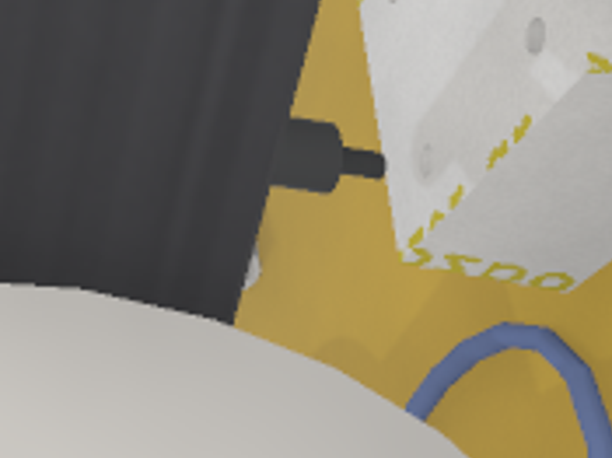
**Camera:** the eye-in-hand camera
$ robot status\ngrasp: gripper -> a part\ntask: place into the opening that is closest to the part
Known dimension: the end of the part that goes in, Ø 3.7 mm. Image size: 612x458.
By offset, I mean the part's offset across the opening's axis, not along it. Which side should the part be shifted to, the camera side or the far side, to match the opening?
The camera side, 4.1 mm.

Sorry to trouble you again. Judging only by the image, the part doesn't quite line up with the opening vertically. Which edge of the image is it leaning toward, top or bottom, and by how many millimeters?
Bottom, 1.7 mm
